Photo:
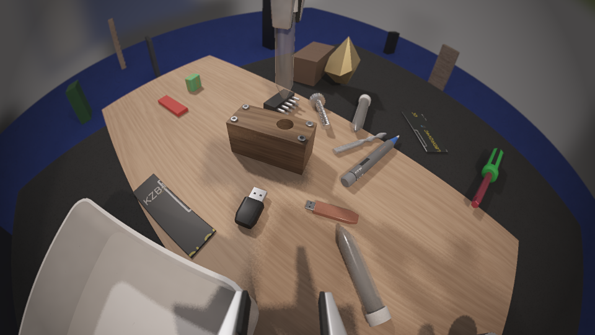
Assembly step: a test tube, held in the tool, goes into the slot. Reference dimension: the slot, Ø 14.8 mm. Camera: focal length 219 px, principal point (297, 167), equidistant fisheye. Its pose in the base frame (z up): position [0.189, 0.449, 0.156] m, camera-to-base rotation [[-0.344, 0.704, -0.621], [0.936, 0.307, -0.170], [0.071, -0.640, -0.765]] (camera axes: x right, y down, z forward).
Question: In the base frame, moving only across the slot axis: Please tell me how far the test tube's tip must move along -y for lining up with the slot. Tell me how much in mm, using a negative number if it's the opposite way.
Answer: -2
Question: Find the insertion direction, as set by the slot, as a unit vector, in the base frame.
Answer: [0.00, 0.00, -1.00]
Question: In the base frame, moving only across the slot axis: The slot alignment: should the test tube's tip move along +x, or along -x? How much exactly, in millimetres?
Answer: 0 mm
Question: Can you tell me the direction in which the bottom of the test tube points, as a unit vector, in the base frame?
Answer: [0.03, 0.04, -1.00]
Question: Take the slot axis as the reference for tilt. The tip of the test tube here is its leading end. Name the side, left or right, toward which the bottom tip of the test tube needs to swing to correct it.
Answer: left
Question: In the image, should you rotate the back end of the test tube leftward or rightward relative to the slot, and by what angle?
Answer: Rightward, 2°
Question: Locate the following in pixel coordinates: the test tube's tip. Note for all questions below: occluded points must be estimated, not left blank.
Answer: (284, 97)
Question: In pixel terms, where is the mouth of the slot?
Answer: (285, 124)
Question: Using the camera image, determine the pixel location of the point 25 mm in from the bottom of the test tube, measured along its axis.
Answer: (284, 68)
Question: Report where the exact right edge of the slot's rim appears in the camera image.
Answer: (293, 124)
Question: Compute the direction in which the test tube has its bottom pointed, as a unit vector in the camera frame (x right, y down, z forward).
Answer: [-0.04, 0.67, 0.74]
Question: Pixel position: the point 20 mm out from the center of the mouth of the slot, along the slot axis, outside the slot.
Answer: (285, 104)
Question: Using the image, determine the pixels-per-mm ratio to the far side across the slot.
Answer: 0.7
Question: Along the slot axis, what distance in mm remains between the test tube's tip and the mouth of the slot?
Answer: 27 mm
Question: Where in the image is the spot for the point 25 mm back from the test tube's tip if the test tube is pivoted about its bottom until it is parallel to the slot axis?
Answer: (285, 68)
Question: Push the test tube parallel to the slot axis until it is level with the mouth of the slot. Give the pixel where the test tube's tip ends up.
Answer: (283, 123)
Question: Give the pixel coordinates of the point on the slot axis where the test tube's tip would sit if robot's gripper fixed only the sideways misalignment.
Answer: (286, 97)
